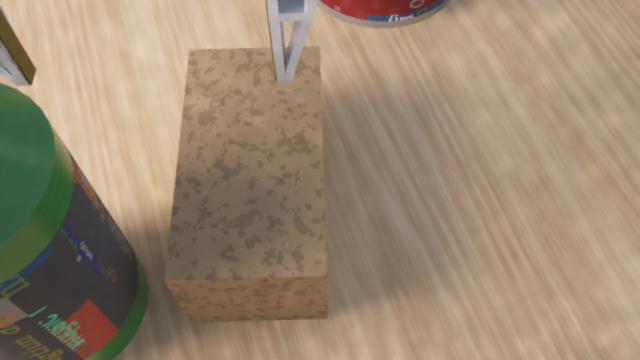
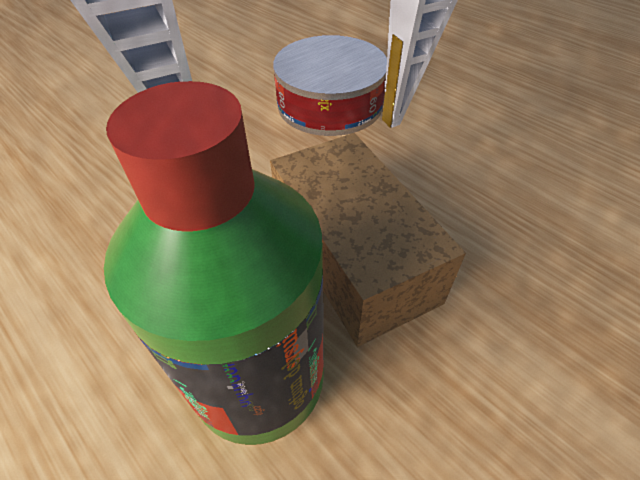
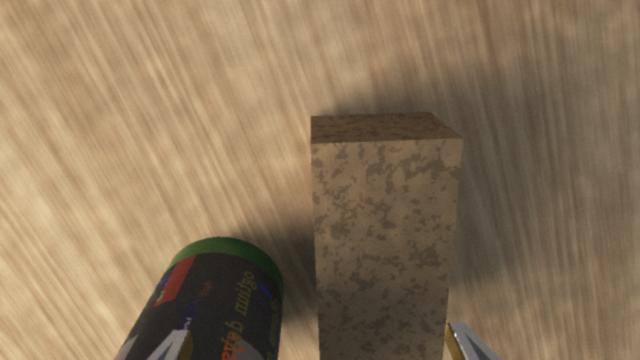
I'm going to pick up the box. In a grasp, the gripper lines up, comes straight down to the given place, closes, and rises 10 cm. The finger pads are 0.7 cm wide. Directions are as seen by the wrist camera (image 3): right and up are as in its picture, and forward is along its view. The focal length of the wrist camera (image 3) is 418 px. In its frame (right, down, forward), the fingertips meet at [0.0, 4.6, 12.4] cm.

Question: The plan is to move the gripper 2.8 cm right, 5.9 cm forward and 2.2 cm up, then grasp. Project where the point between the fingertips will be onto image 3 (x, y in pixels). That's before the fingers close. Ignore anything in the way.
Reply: [384, 234]

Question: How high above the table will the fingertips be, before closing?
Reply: 2.2 cm

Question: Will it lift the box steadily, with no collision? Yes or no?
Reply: Yes
